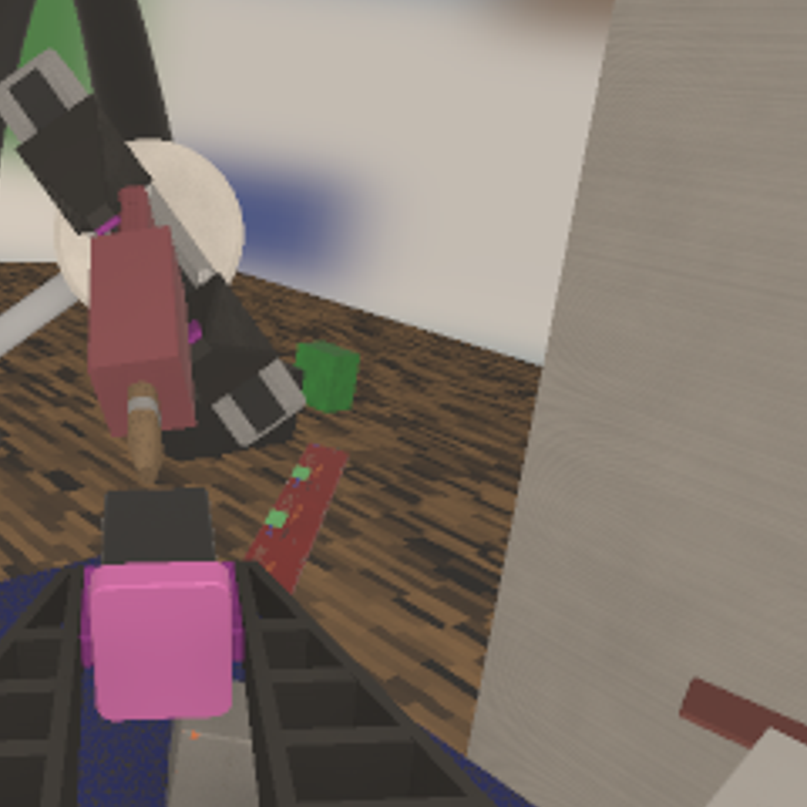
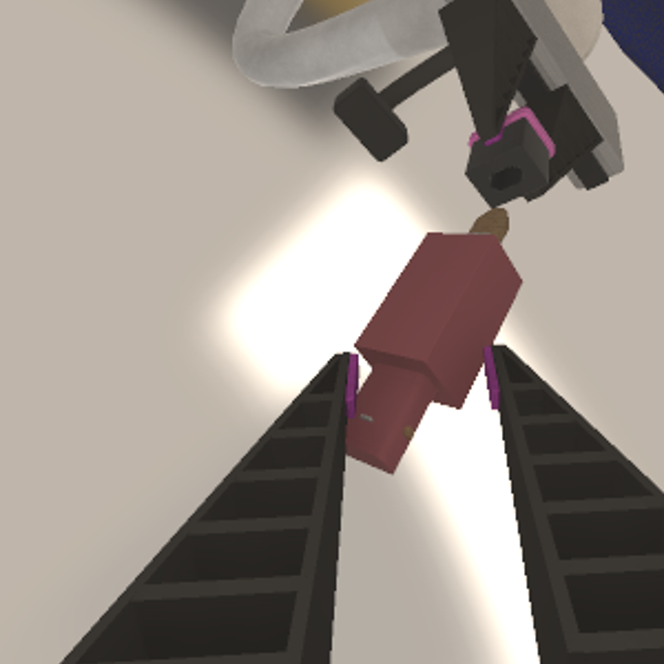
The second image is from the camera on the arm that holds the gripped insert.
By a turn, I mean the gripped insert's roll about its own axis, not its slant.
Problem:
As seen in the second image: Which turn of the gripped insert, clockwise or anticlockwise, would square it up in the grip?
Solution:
Clockwise
